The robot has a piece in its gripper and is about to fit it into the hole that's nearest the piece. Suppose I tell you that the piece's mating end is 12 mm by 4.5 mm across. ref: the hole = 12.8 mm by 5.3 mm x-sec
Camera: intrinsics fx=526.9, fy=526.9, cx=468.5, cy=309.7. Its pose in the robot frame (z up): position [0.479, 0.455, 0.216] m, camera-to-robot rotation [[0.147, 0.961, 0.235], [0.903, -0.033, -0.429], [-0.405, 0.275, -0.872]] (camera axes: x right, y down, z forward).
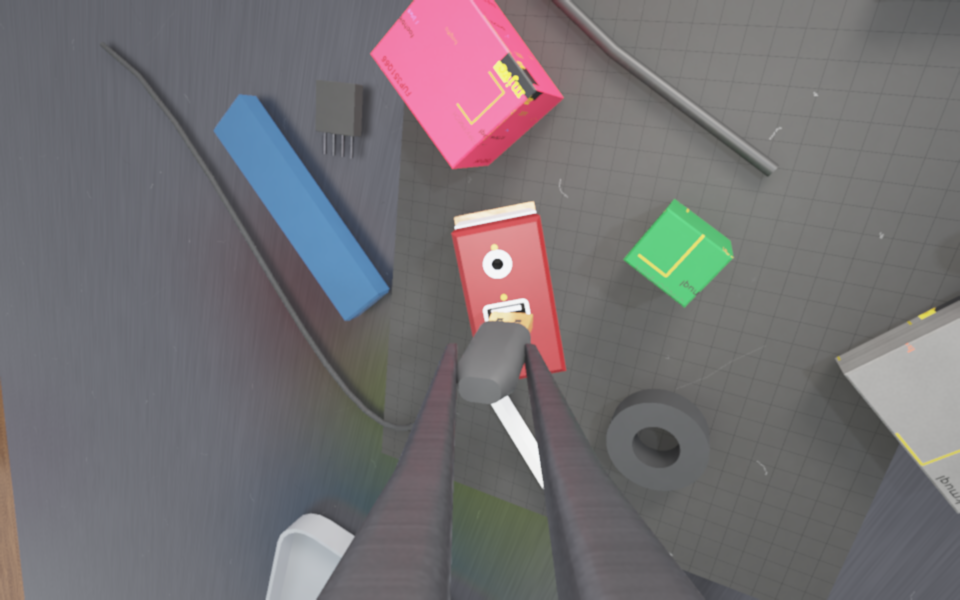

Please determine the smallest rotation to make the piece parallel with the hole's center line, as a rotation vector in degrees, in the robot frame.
[-14, -8, 3]
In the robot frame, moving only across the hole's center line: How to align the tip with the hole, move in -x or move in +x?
+x
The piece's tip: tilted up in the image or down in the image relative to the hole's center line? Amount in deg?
up, 11°
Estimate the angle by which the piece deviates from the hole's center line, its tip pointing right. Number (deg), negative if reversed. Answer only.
+13
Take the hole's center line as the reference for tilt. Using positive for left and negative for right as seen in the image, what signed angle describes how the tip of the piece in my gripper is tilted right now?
-13°
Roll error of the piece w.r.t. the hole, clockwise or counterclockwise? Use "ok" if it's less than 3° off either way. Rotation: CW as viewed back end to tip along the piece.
clockwise
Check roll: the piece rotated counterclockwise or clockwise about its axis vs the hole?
clockwise
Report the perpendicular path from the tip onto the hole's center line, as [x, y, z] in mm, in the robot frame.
[1.9, -1.5, 0.6]
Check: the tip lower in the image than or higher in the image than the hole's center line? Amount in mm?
higher, 2.1 mm
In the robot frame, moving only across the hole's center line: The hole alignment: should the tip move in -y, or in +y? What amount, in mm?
-y, 1.5 mm
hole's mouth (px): (506, 313)
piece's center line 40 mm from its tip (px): (479, 389)
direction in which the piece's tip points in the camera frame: [0.26, -0.39, 0.88]
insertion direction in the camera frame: [0.04, -0.22, 0.97]
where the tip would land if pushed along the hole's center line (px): (510, 306)
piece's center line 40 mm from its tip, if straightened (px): (519, 361)
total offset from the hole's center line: 2.5 mm
